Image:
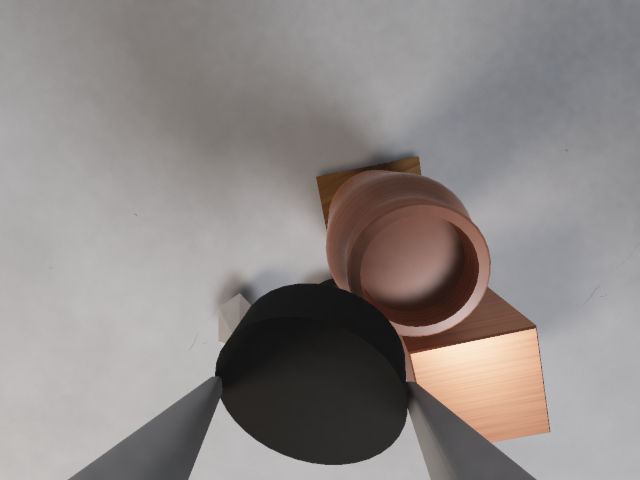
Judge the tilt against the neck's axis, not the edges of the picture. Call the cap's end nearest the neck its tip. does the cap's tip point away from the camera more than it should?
no
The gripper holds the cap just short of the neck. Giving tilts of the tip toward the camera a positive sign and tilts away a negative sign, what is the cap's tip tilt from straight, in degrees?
+7.7°
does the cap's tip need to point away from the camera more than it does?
yes
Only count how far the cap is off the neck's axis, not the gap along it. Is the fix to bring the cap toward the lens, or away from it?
Toward the lens, 14 mm.
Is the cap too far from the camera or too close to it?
Too far from the camera, by 14 mm.
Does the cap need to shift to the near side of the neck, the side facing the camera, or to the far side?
near
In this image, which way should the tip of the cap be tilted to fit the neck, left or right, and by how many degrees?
Left, 11.3 degrees
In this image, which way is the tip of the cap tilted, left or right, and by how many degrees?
Right, 11.3 degrees
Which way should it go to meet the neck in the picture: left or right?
Right
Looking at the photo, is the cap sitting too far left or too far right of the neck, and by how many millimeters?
Too far left, 34 mm
